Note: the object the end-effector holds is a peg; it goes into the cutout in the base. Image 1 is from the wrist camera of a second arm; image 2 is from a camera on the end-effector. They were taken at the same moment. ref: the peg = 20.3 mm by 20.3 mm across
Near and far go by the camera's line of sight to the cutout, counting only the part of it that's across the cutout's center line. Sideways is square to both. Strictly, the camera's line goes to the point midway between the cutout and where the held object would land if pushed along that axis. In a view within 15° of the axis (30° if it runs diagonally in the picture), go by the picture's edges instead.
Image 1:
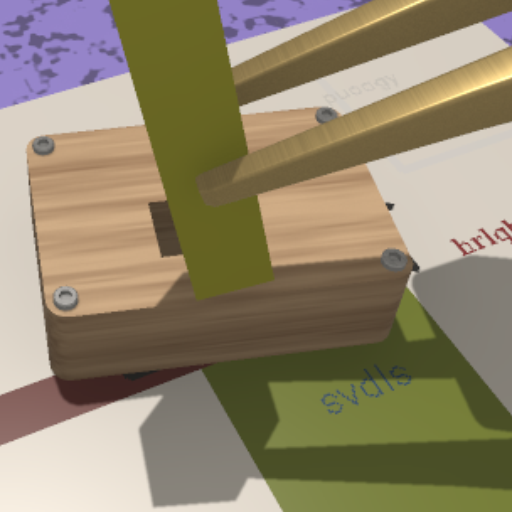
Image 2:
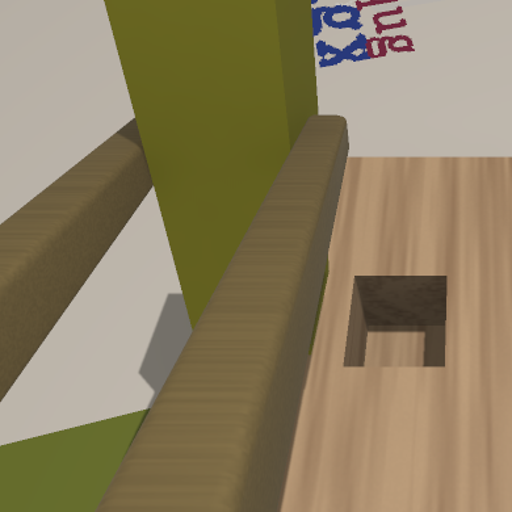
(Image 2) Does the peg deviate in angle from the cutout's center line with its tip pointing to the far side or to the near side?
Near side
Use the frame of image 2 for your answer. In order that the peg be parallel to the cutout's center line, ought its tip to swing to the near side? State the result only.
No
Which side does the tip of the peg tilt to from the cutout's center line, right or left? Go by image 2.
Left
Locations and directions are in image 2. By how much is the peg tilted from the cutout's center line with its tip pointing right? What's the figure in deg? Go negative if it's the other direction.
-10
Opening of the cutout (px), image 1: (189, 225)
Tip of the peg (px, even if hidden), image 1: (226, 263)
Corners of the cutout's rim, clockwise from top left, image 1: (147, 202), (216, 195), (233, 249), (161, 257)
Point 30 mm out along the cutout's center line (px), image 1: (196, 152)
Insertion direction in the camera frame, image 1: [0.02, 0.73, 0.69]
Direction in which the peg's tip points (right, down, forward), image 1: [0.26, 0.74, 0.62]
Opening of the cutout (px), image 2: (397, 319)
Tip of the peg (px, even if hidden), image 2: (268, 311)
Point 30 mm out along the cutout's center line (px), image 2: (383, 245)
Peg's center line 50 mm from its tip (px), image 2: (235, 97)
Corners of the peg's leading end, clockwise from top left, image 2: (234, 274), (322, 278), (306, 353), (207, 348)
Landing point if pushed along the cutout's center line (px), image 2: (281, 336)
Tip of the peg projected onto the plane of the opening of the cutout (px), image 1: (222, 290)
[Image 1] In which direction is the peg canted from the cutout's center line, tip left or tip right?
Right
